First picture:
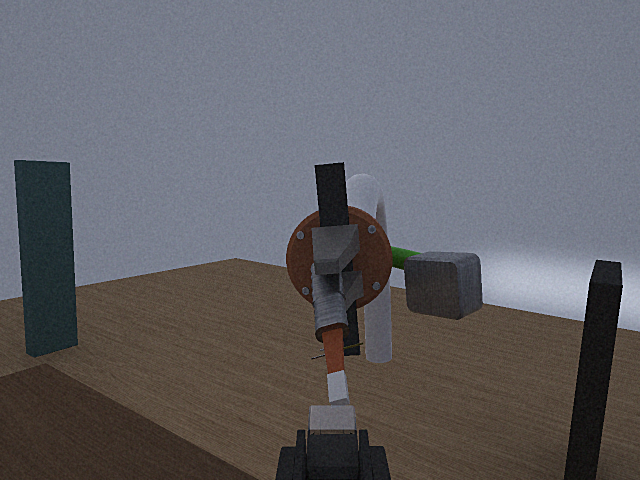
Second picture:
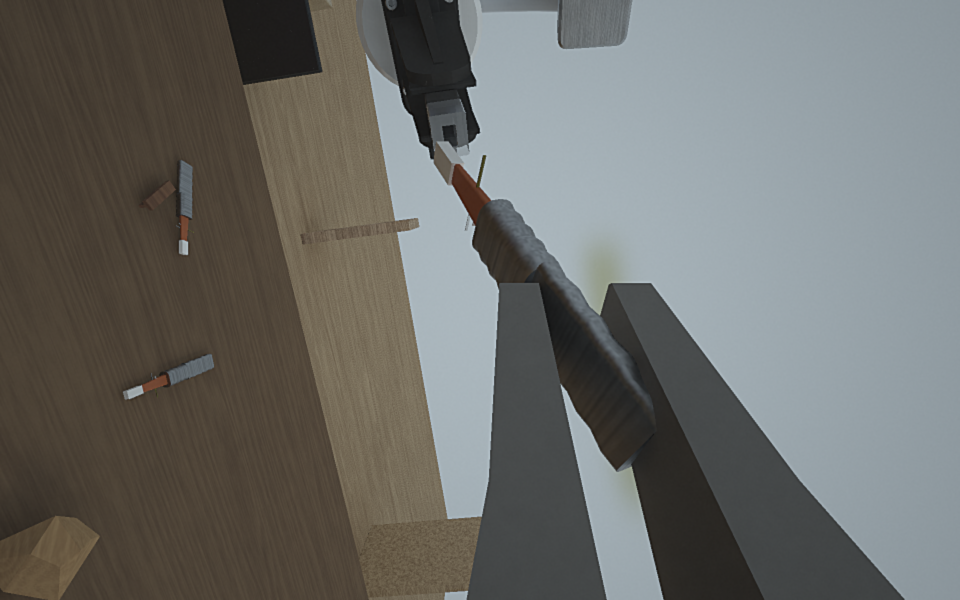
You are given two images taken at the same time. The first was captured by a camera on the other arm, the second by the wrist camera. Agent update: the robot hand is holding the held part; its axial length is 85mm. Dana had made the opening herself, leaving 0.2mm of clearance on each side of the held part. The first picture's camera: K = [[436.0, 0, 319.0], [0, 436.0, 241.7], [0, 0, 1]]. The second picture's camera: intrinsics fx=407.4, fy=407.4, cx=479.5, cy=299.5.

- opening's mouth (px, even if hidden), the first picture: (332,421)
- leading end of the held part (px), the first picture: (339,403)
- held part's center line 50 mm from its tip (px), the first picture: (329,307)
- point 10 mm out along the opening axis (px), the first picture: (331,399)
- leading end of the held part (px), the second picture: (440,151)
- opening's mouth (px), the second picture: (450,136)
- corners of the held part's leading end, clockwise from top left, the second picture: (435,140), (448,141), (444,162), (433,162)
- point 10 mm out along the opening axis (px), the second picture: (454,152)
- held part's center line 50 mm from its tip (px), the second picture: (527,277)
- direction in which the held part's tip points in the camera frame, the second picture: [-0.38, -0.69, 0.61]
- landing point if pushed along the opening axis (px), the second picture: (435,130)
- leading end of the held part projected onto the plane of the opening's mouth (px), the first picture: (340,432)
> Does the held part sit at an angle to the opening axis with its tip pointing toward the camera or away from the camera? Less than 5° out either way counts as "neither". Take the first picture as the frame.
away
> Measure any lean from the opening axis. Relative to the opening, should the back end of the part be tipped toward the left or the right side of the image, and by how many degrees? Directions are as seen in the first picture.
Toward the right side, 3 degrees
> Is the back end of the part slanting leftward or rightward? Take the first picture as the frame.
It slants leftward.
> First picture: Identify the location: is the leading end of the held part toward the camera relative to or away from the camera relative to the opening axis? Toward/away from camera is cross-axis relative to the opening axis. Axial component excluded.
away
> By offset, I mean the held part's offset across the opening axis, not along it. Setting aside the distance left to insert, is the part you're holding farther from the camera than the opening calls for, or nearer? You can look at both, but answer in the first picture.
Farther
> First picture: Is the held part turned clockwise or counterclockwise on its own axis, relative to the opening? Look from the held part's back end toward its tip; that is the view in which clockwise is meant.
clockwise
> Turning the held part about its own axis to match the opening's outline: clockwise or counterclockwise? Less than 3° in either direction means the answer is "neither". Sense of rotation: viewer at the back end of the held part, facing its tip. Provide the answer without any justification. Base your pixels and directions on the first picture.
counterclockwise
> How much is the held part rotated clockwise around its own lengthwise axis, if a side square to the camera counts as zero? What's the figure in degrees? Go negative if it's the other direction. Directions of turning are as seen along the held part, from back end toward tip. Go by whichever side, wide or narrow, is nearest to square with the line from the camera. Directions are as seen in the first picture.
12
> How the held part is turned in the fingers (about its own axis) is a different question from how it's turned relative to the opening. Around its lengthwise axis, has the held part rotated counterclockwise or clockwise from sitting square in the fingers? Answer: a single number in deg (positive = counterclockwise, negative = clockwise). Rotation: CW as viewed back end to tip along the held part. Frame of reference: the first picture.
-13
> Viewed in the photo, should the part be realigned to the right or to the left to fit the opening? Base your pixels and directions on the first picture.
Left
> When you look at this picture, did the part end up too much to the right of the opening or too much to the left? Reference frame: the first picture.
right
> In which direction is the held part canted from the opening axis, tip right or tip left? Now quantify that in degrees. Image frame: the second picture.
left, 12°
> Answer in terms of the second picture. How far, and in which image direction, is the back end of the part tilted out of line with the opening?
12° to the right
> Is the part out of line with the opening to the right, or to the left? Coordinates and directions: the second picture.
left
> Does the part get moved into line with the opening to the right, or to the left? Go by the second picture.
right
